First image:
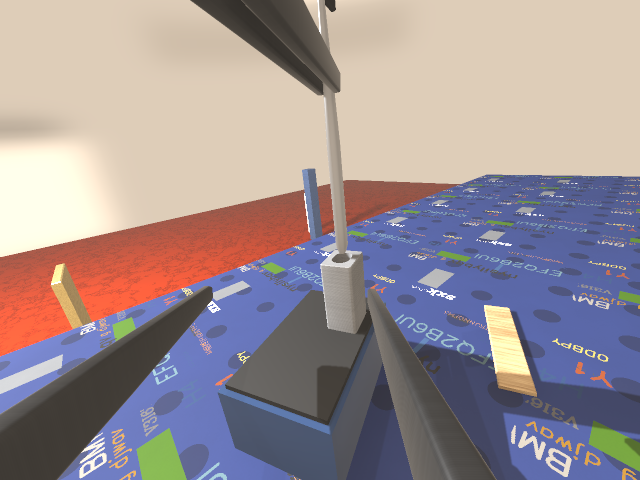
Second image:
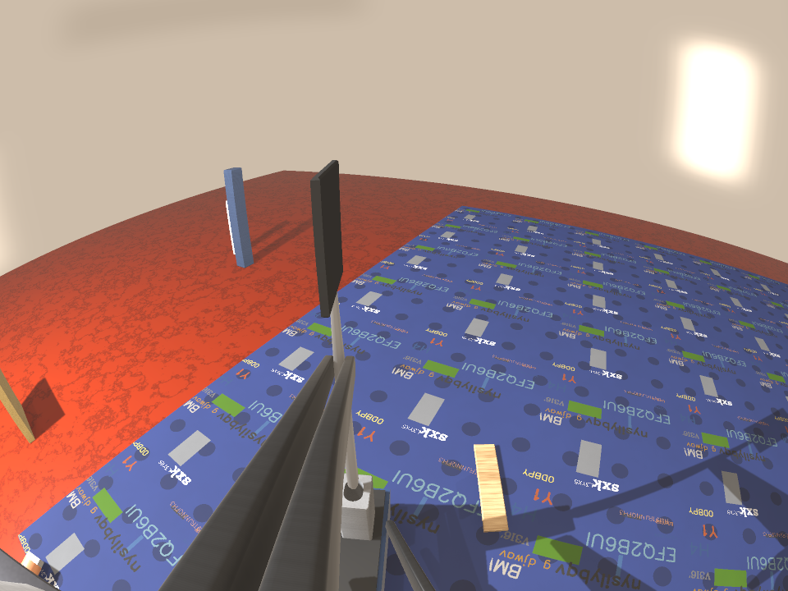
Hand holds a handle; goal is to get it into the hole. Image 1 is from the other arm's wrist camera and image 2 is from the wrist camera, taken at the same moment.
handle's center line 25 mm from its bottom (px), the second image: (350, 457)
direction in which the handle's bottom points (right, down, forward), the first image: [0.09, 0.93, 0.35]
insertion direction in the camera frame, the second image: [-0.01, 0.89, 0.47]

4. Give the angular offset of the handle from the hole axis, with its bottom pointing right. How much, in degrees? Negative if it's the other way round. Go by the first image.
0

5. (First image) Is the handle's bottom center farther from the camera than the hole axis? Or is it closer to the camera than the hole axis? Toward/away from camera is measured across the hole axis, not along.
farther

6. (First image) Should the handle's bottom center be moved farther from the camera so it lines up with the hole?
no
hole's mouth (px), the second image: (353, 490)
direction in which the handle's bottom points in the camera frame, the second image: [-0.01, 0.88, 0.48]
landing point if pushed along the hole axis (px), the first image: (343, 256)
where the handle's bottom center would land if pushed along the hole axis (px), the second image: (354, 487)
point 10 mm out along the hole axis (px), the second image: (352, 480)
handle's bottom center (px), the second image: (353, 485)
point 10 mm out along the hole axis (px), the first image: (340, 240)
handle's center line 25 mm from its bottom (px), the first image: (338, 207)
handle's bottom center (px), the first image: (342, 251)
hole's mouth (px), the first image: (342, 257)

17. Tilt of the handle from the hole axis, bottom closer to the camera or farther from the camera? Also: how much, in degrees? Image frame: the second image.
1 deg farther
